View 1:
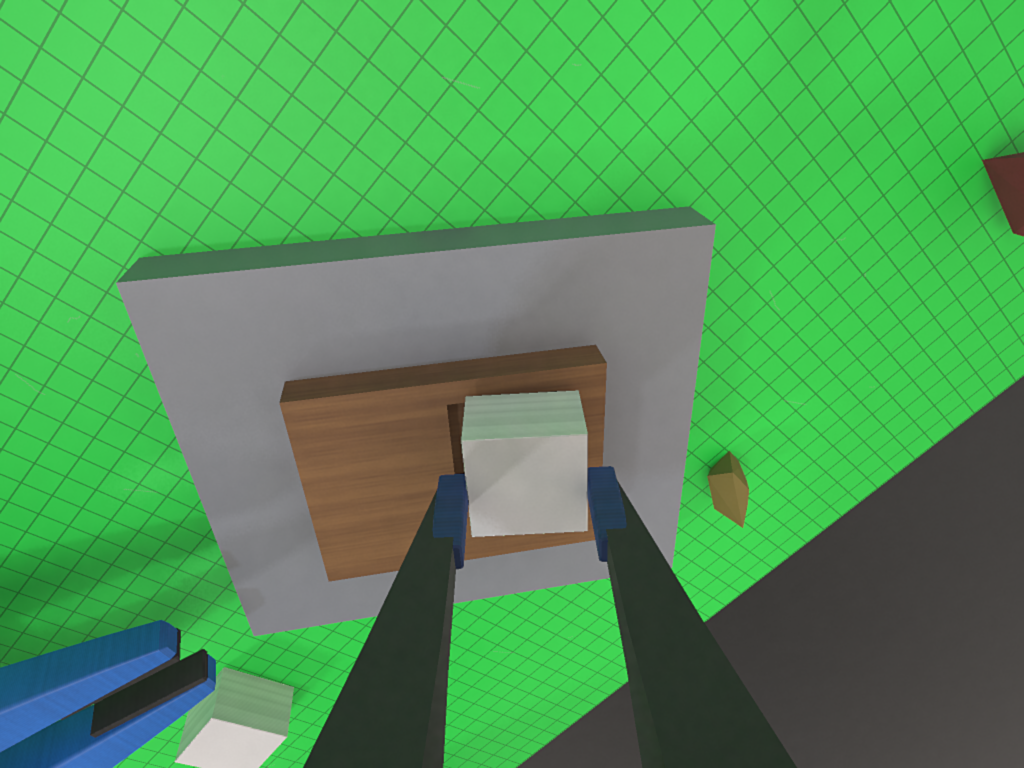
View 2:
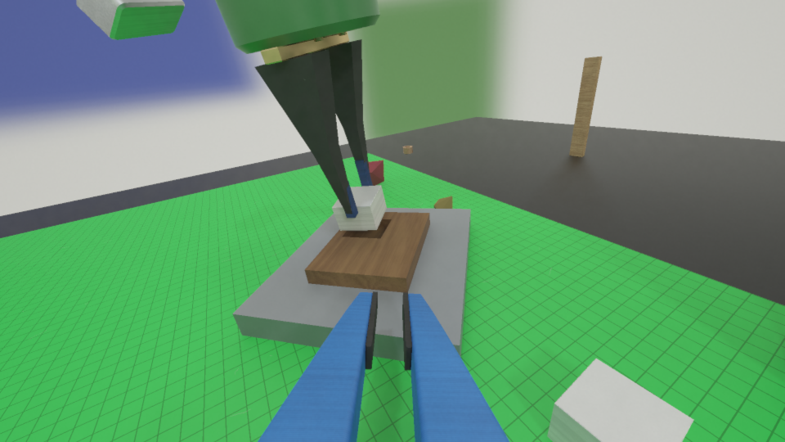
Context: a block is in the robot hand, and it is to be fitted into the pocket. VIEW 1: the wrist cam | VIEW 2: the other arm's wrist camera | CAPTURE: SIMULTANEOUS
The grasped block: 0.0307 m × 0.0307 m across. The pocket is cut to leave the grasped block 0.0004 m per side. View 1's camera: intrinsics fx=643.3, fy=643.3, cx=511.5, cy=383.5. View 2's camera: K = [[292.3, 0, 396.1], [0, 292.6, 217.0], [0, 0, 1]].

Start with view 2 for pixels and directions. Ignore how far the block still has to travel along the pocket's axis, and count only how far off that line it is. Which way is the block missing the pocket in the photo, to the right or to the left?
It's missing it to the left.
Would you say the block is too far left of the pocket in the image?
Yes
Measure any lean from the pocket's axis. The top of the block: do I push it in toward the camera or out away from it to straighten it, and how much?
Out away from the camera, 6.7 degrees
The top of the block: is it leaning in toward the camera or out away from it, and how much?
In toward the camera, 6.7 degrees
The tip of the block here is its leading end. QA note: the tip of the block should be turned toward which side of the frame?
Left
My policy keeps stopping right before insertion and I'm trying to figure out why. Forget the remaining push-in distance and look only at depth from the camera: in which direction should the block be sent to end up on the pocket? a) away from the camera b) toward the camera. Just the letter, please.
b
